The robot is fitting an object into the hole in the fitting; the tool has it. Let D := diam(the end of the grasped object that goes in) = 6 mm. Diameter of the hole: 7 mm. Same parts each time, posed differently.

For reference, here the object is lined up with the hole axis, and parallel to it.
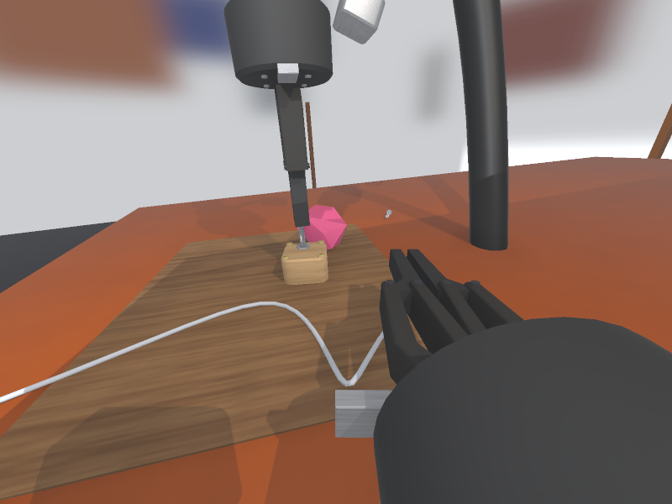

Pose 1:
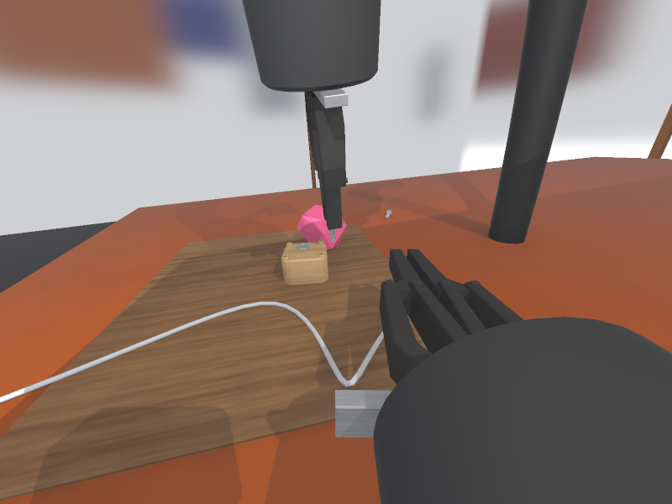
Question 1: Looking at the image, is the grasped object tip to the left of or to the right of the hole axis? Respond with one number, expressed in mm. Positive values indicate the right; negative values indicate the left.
34.0

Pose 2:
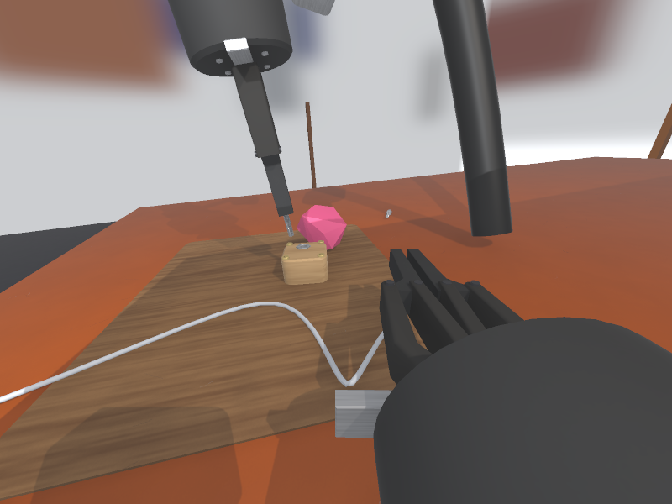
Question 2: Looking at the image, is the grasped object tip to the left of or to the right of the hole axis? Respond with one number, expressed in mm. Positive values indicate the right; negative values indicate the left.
-11.1

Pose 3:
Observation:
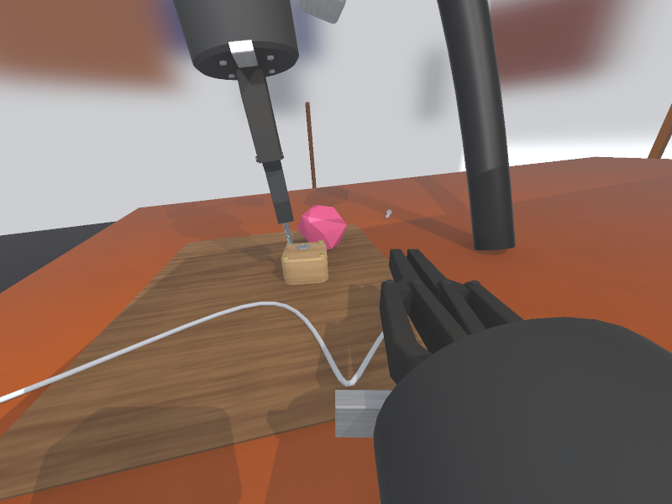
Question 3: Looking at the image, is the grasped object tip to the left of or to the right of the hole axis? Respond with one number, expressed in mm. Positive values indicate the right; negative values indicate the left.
-13.0

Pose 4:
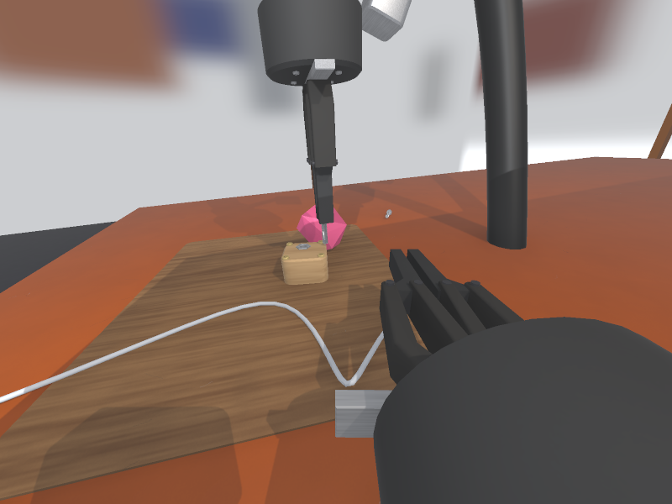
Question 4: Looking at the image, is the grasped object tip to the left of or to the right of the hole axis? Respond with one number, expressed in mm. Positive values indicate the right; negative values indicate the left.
24.5

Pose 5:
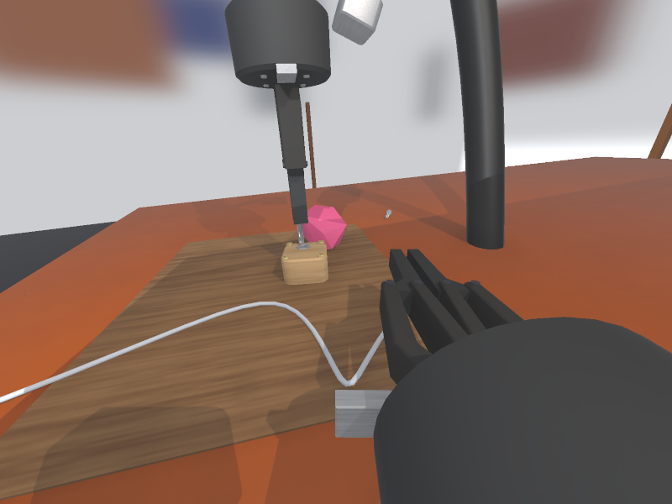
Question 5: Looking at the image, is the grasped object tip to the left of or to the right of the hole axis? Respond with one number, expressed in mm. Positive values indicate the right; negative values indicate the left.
-1.4

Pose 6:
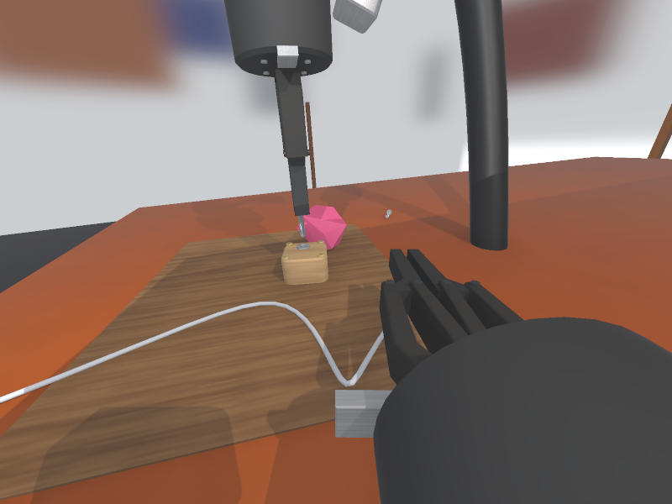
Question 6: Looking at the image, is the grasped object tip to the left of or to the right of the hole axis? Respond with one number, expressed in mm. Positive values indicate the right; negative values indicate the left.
1.0

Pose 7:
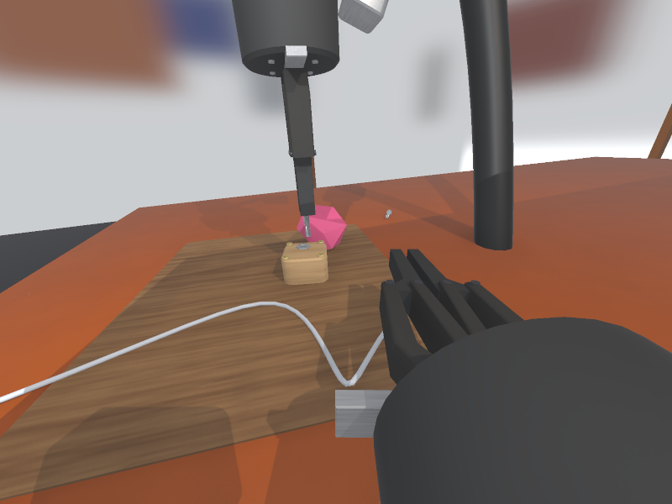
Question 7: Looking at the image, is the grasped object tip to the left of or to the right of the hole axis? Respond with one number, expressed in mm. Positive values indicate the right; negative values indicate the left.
6.7
